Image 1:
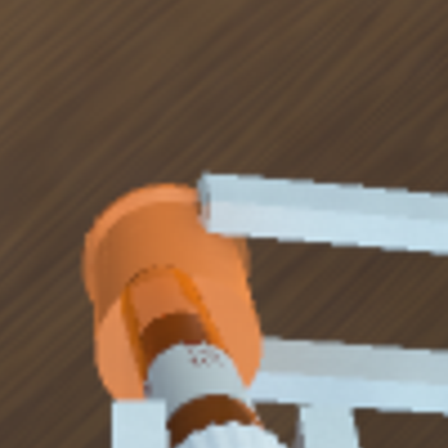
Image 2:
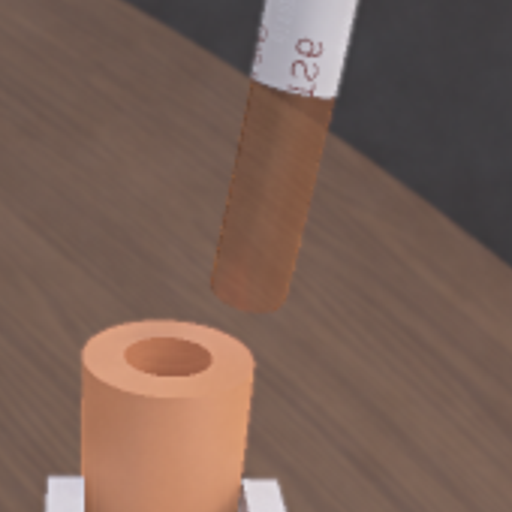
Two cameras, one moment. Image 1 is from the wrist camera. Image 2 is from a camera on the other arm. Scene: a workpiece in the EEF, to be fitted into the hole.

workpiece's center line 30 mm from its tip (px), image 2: (296, 71)
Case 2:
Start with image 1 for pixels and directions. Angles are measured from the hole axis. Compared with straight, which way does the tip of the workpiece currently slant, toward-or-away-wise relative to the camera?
Away from the camera
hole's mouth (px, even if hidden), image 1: (179, 350)
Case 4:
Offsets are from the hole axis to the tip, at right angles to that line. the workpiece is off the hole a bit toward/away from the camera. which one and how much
toward, 10.7 mm
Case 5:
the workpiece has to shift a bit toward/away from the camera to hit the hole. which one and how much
away, 10.7 mm
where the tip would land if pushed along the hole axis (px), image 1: (156, 279)
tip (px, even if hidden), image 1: (159, 301)
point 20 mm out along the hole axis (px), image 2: (176, 206)
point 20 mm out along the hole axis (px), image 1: (191, 426)
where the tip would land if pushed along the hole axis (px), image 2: (242, 344)
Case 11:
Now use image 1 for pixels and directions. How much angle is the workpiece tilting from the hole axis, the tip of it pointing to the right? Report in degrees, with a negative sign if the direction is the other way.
-4
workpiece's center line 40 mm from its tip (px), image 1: (208, 431)
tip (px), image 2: (246, 296)
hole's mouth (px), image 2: (168, 356)
